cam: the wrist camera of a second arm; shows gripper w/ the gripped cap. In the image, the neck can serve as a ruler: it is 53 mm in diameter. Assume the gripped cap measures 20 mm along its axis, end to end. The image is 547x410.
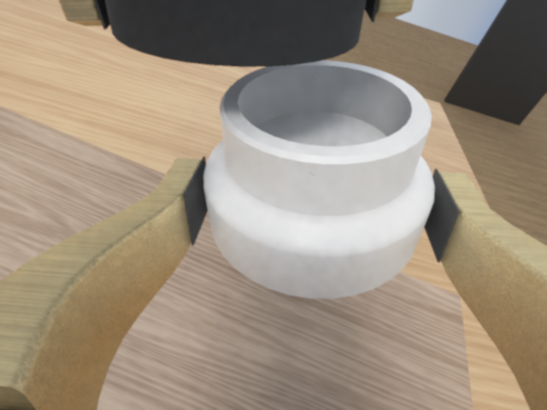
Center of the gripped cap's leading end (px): (239,28)
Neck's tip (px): (323,98)
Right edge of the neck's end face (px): (423,99)
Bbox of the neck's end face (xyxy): [223, 60, 427, 156]
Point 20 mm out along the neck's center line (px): (331,13)
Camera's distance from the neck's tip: 9.8 cm
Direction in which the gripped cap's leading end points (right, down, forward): [-0.05, 0.78, 0.62]
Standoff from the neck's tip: 13.7 mm
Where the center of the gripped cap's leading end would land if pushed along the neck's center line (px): (242,81)
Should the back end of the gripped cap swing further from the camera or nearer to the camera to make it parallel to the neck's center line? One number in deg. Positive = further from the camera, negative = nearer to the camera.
-4
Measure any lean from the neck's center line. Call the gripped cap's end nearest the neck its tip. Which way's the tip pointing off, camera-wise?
Toward the camera.
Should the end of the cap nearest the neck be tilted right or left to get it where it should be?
right
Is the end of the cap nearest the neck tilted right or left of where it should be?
left
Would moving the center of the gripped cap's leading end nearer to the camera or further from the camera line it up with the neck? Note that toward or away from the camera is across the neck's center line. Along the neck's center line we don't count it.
Nearer
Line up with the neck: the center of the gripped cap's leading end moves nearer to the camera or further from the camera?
Nearer
